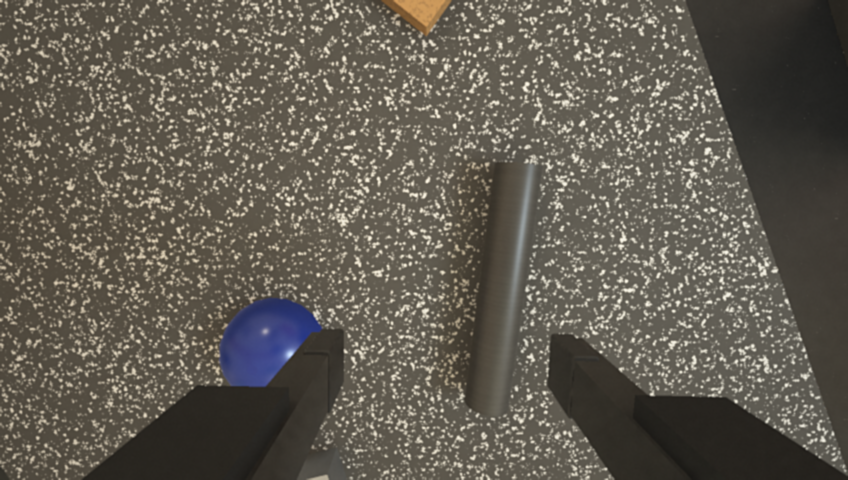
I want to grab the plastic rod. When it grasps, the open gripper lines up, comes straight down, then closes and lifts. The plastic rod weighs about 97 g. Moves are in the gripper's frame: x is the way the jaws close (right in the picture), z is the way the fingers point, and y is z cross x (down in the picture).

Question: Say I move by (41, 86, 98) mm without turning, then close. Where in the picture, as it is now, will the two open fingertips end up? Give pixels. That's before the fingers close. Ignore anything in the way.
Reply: (437, 415) and (548, 417)

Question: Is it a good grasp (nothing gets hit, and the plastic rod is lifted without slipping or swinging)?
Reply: No.
